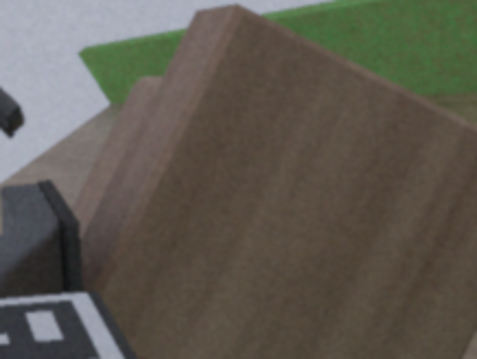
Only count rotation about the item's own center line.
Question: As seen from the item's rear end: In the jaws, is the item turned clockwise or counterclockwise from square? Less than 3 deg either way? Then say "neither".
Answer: clockwise

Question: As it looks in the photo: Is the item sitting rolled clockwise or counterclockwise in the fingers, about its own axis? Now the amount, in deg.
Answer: 31 deg clockwise

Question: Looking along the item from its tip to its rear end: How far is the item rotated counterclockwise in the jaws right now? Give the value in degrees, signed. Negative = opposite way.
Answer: +31
